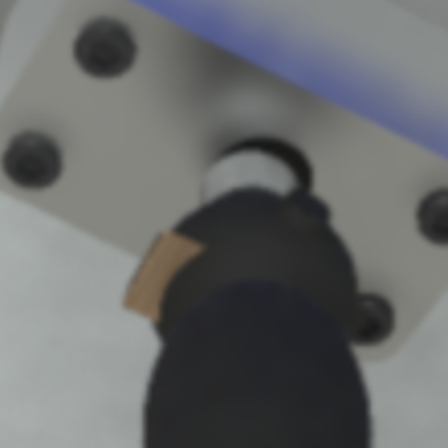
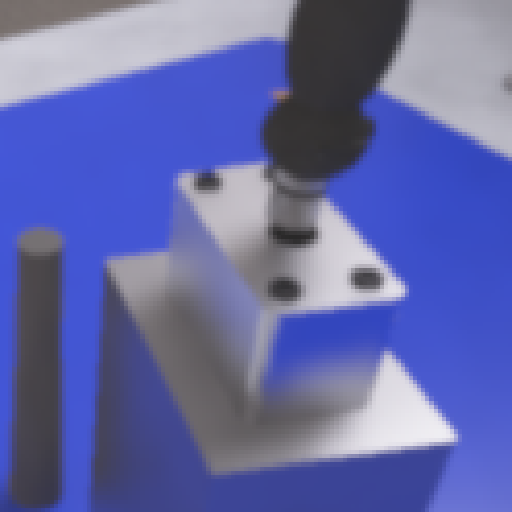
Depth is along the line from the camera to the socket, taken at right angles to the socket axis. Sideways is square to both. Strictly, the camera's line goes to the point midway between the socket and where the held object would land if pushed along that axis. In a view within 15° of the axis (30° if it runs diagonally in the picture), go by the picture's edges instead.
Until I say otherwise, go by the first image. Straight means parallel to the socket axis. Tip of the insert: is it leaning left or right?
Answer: Left.
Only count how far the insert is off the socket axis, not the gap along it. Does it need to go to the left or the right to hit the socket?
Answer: right
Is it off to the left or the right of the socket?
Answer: left
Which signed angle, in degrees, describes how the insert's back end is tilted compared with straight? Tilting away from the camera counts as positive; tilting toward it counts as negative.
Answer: -4°
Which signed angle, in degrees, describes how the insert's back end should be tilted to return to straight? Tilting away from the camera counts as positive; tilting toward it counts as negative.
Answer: +4°
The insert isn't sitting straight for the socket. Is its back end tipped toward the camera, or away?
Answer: Toward
